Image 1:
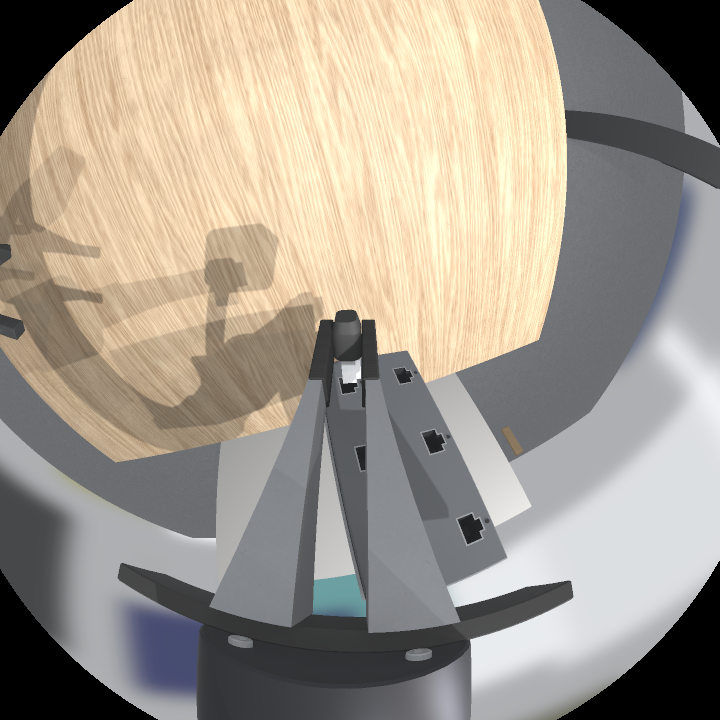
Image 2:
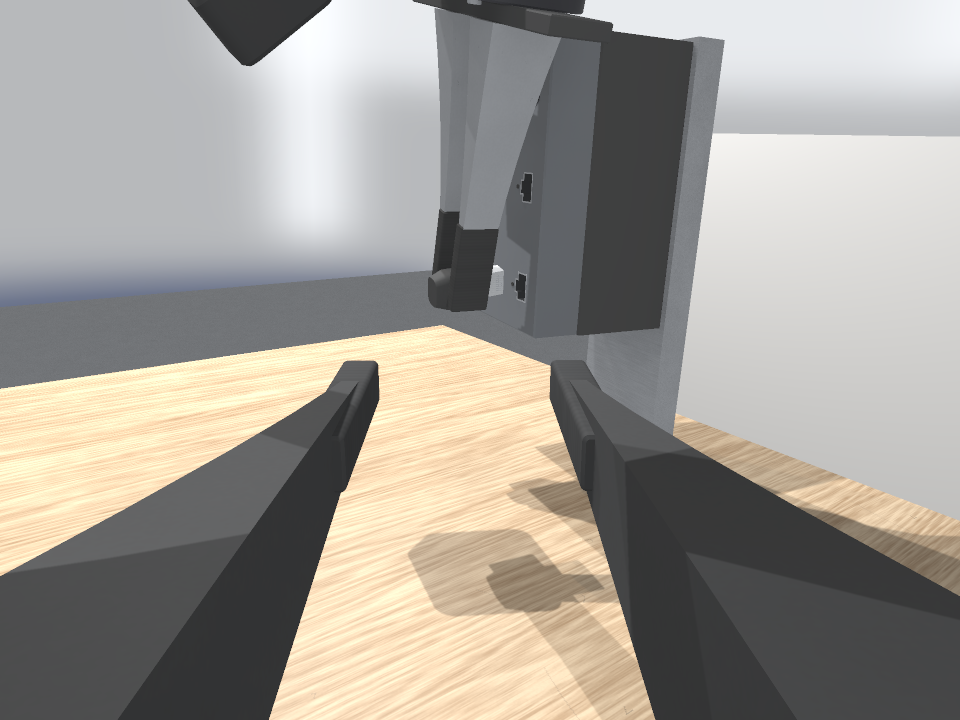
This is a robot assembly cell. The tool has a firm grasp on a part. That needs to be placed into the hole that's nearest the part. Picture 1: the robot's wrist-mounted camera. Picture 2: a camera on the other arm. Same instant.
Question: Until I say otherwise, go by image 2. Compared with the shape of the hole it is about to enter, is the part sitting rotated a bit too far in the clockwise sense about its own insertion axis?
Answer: Yes
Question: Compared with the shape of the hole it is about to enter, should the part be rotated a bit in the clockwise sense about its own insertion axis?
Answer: No
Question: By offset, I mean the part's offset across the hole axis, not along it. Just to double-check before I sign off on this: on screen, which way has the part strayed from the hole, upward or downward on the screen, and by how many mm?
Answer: Upward, 4.1 mm
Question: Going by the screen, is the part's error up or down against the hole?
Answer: The error is up on the screen.
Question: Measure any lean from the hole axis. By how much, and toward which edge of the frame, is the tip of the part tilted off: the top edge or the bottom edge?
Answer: 7° toward the top edge
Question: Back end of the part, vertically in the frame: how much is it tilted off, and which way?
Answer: 7°, down
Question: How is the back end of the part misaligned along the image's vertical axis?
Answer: Tilted down
